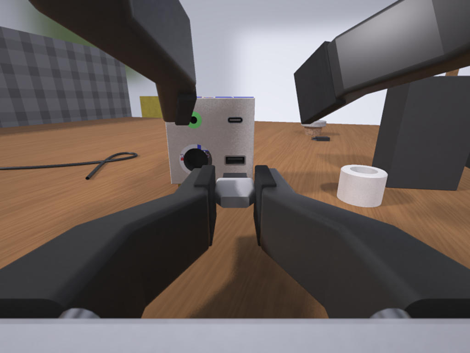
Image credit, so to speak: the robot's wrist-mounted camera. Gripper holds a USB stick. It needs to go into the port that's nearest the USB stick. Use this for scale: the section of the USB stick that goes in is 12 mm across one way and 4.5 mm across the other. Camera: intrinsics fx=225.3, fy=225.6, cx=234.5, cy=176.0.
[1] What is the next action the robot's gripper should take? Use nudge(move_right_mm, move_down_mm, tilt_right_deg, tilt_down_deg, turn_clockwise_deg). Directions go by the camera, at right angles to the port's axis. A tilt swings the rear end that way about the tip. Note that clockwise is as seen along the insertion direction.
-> nudge(0.1, -0.1, 0, 0, 0)
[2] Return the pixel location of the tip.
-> [235, 176]
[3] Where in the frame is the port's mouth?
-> [235, 160]
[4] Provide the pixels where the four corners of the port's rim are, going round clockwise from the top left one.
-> [225, 156], [244, 156], [244, 164], [225, 164]
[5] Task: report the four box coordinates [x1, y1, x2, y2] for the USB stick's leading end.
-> [223, 172, 246, 180]
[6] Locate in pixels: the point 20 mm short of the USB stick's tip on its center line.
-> [235, 191]
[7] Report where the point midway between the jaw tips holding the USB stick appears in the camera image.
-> [234, 192]
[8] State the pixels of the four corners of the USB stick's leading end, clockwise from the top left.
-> [223, 172], [246, 172], [246, 180], [223, 180]
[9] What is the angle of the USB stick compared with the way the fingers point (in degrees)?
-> 0°
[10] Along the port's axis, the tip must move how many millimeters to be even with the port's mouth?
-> Can't tell exactly from nearly end-on: probably 22 to 38 mm. A side view would help.
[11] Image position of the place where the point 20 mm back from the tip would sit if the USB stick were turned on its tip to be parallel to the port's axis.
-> [235, 191]
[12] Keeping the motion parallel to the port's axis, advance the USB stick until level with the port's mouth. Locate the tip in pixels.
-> [235, 160]
